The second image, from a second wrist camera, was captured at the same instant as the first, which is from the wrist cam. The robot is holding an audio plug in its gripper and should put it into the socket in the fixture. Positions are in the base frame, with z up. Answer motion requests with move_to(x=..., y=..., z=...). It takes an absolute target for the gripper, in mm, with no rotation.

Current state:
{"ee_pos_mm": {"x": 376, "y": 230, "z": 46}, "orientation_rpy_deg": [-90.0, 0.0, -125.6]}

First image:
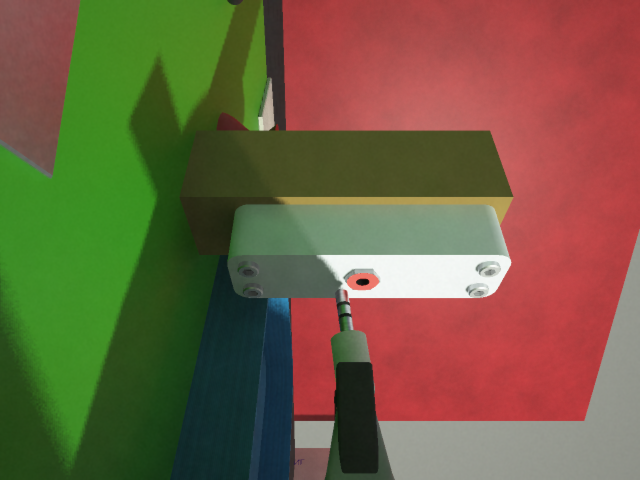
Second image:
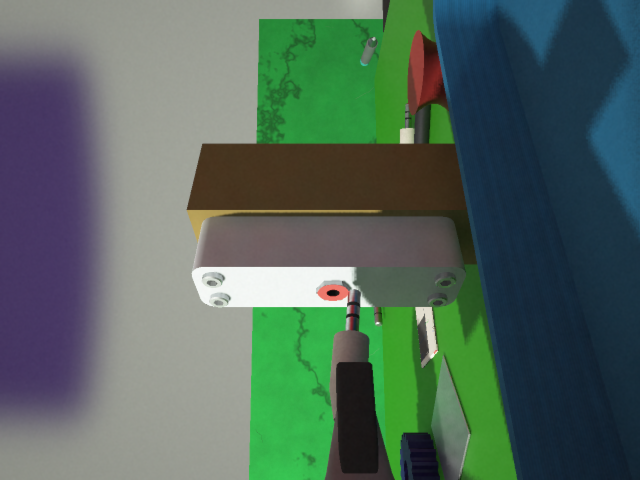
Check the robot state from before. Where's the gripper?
{"x": 376, "y": 230, "z": 46}

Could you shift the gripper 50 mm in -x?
move_to(x=326, y=230, z=46)

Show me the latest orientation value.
[-90.0, 0.0, -125.6]
